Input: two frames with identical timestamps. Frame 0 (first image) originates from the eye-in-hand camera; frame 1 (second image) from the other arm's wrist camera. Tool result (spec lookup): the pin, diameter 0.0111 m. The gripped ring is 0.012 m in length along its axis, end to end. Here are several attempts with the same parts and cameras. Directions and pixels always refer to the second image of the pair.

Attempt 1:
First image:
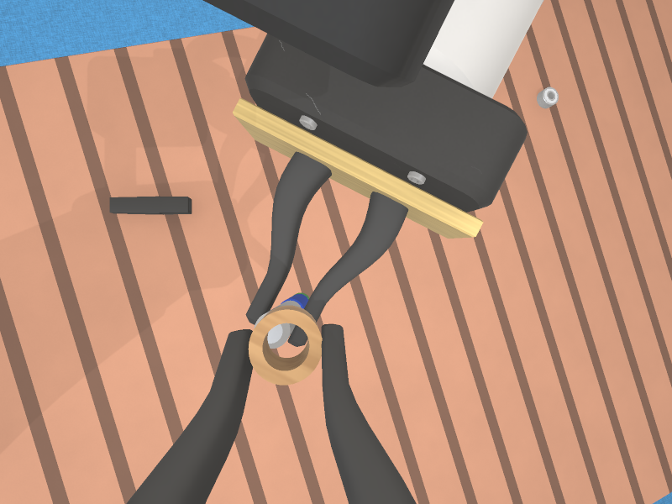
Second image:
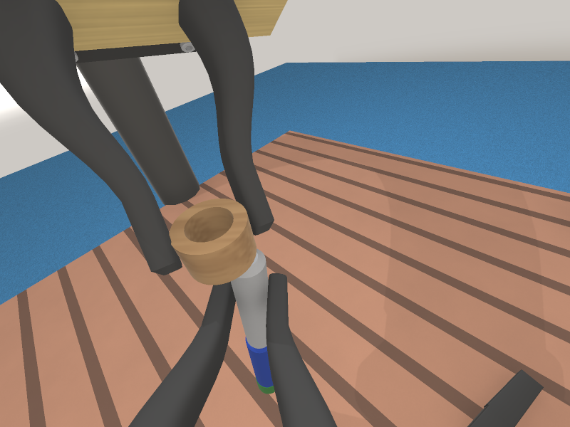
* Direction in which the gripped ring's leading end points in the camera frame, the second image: [0.10, 0.74, 0.66]

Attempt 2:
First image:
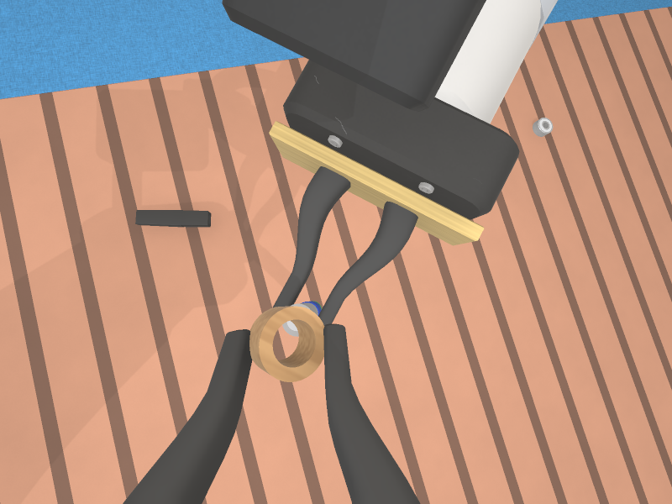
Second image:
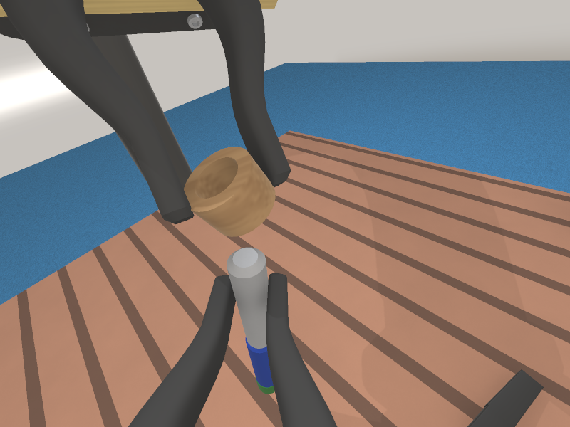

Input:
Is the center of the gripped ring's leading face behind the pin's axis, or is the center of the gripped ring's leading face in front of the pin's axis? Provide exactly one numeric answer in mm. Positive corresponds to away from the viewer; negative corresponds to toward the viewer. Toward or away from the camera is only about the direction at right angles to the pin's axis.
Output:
5
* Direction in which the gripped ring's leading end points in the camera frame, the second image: [0.41, 0.53, 0.74]
